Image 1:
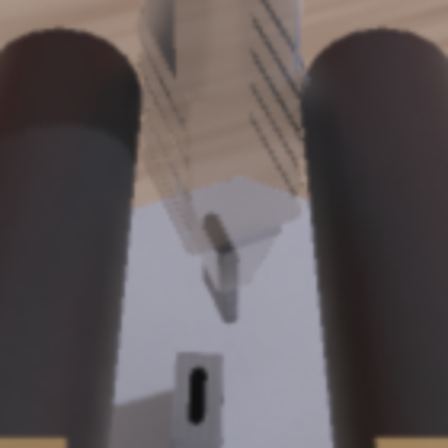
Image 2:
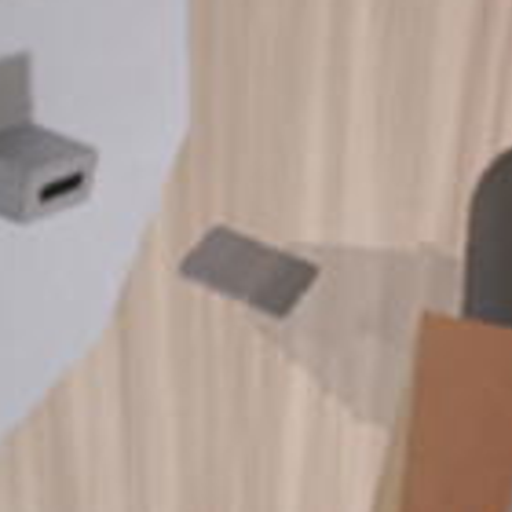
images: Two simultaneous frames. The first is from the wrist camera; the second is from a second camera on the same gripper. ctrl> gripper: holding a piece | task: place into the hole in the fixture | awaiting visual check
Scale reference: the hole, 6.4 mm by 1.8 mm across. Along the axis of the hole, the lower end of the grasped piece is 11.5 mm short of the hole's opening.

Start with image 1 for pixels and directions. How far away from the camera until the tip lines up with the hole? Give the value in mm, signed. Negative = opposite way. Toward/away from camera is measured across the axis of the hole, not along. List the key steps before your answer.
Image 1: tip at (220, 298), hole at (197, 395)
Image 2: tip at (198, 249), hole at (61, 187)
Let g be the gap along the axis, d the offset away from image 1's camera, and s the offset to the right in image 1
s ≈ 2.4 mm
In image 1 it looks 8.7 mm out along the axis: 0.5 g + 0.87 d - 0.01 s = 8.7
In image 2 it looks 12.1 mm out along the axis: 0.87 g + 0.43 d + 0.23 s = 12.1
Solving: g = 11.6 mm, d = 3.4 mm
=> -3.4
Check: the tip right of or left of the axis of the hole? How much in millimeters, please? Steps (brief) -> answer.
Tip at (220, 298), hole at (197, 395)
Gap along the axis ≈ 11.5 mm
Pushed straight in, it lands at (220, 363)
Its miss has a component of 23.6 px right
Scale that way ≈ 10.01 px/mm
Offset = 23.6 / 10.01 = 2.4 mm
=> Right, 2.4 mm
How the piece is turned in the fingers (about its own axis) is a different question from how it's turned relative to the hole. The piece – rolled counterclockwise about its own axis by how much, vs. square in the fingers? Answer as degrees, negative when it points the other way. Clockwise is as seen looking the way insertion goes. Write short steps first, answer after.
Across its tip, its midline runs from (213, 301) to (228, 296)
Square in the fingers, that would run from (212, 298) to (228, 298)
So it's rolled about 23° counterclockwise
=> 23
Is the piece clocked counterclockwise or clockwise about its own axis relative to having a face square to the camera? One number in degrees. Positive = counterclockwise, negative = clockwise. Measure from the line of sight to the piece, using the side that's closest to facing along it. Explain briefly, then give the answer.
Across its tip, its midline runs from (213, 301) to (228, 296)
Square to the camera, that would run from (212, 298) to (228, 298)
So it's rolled about 23° counterclockwise
=> 23
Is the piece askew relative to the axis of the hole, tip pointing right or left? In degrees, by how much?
0°
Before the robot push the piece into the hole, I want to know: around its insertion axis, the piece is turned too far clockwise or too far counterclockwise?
Too far counterclockwise
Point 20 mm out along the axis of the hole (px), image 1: (195, 279)
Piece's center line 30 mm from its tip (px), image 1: (220, 95)
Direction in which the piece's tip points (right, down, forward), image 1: [0.00, 0.75, 0.66]
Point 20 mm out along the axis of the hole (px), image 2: (271, 274)
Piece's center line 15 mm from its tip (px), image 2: (357, 316)
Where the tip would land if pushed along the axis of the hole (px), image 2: (82, 200)
